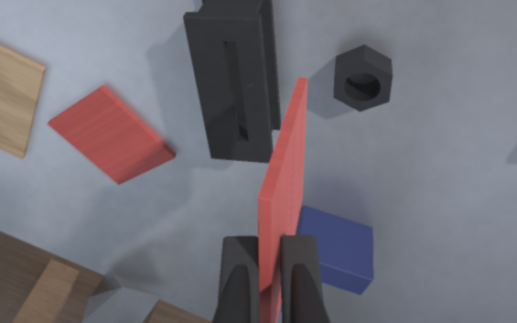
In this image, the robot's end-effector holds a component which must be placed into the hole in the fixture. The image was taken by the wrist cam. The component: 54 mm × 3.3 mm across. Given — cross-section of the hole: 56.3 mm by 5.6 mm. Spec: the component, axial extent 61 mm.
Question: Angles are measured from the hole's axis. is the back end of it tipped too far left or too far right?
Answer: left
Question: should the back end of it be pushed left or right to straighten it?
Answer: right
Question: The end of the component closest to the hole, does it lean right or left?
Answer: It leans right.
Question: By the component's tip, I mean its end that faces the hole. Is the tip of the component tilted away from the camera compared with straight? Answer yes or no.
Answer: yes
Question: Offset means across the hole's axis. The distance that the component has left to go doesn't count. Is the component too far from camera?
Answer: No
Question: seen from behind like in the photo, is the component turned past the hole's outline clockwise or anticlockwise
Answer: clockwise
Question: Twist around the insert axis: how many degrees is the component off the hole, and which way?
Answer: 3°, clockwise
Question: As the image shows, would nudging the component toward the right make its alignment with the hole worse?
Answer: Yes
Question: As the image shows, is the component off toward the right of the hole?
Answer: Yes
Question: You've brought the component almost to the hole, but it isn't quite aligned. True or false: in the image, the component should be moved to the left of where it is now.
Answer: True
